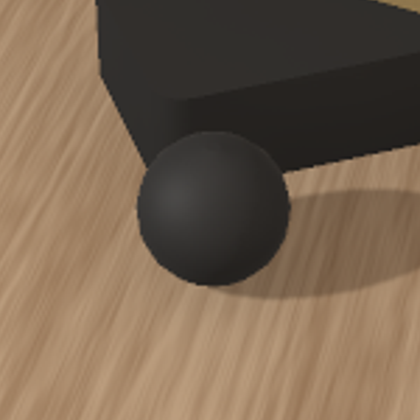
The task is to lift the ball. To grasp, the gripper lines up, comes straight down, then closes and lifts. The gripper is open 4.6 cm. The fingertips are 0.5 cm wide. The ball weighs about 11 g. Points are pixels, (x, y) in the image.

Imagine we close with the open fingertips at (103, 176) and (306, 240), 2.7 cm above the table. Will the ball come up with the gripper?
No.
